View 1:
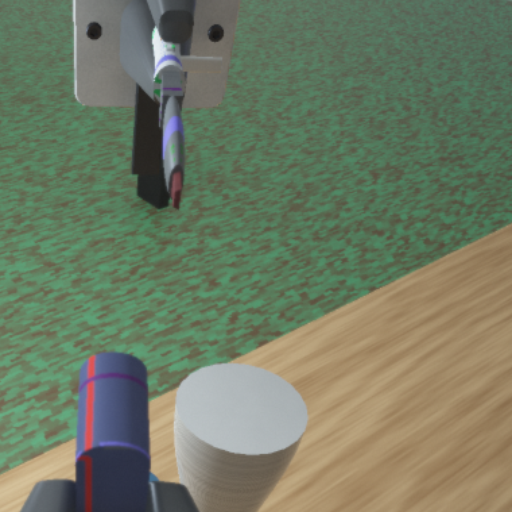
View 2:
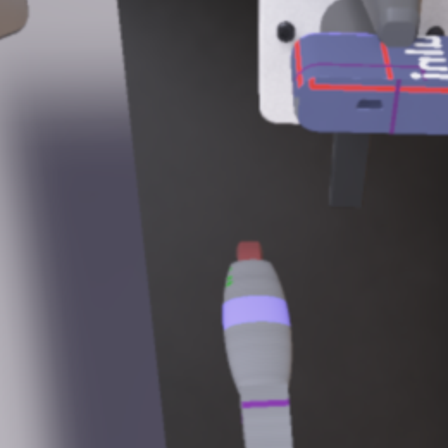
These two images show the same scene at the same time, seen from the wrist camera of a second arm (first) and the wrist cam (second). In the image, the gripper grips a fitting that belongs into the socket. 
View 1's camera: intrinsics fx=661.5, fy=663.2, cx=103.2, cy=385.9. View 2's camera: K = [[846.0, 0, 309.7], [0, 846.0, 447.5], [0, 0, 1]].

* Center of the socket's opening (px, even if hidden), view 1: (110, 410)
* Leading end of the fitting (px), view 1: (177, 199)
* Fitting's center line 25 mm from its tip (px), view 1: (172, 133)
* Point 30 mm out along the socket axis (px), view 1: (111, 292)
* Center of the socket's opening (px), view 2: (370, 105)
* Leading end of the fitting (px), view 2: (249, 244)
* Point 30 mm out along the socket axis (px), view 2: (386, 198)
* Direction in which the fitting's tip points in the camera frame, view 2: [-0.11, -0.79, 0.60]
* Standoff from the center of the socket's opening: 28.5 mm
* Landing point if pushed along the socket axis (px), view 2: (248, 153)
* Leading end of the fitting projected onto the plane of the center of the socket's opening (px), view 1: (188, 313)
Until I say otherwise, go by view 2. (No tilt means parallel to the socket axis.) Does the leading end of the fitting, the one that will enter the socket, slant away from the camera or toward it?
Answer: toward
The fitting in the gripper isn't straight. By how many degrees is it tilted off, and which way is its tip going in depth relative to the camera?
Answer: 2°, tip toward the camera
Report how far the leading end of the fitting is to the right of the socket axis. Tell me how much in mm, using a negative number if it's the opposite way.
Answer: -24.0
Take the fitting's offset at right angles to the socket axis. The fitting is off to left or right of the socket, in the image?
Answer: Left
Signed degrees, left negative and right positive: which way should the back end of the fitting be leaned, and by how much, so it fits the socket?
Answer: -3°
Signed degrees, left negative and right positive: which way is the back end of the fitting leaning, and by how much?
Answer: +3°
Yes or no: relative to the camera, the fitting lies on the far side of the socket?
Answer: Yes
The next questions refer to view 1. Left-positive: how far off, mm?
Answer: -12.7 mm
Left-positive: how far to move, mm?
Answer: 12.7 mm
